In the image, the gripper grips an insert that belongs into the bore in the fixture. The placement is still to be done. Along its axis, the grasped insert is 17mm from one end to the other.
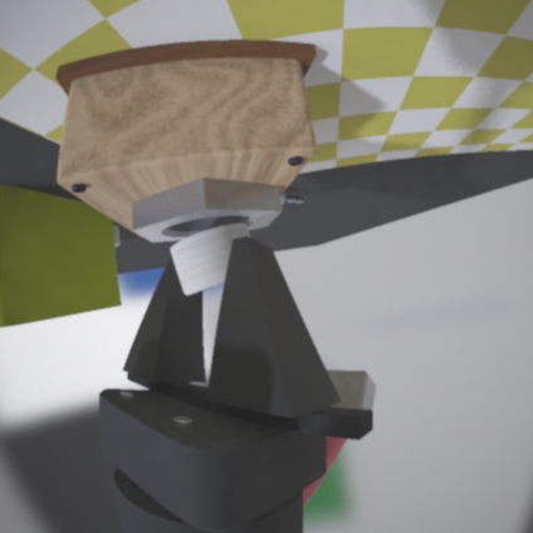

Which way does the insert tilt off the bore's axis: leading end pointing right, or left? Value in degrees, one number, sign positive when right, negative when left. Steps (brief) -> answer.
Leading end at [208, 237]
10 mm back along its center line: [216, 263]
If it were straight, that would be at [212, 264]
The difference has a component of 4.7 px right
At about 2.67 px/mm, that's 4.7 / 2.67 = 1.8 mm
Its rear end leans asin(1.8 / 10) = 10° that way, so its leading end points left
Answer: -10
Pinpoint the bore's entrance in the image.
[208, 227]
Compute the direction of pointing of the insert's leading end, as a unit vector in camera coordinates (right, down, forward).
[-0.33, -0.94, 0.01]
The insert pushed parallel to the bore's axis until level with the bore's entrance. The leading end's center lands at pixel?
[207, 227]
